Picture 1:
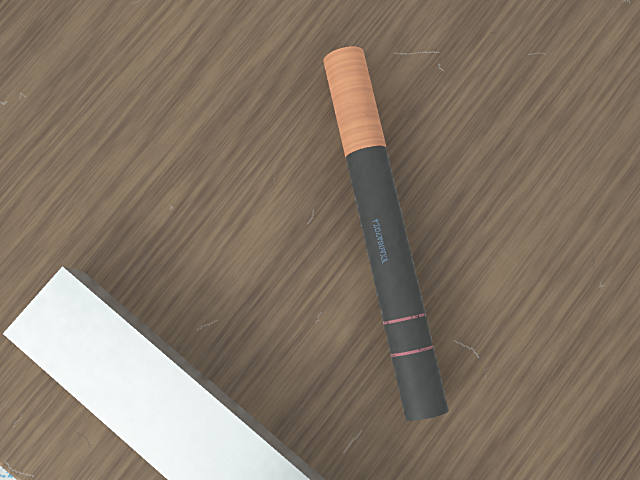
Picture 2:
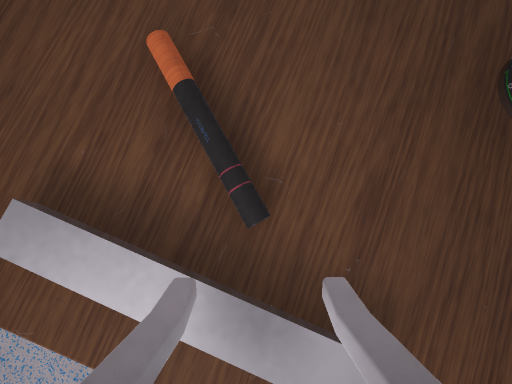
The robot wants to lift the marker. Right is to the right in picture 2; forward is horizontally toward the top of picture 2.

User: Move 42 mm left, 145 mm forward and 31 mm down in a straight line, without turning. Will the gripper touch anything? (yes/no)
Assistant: no
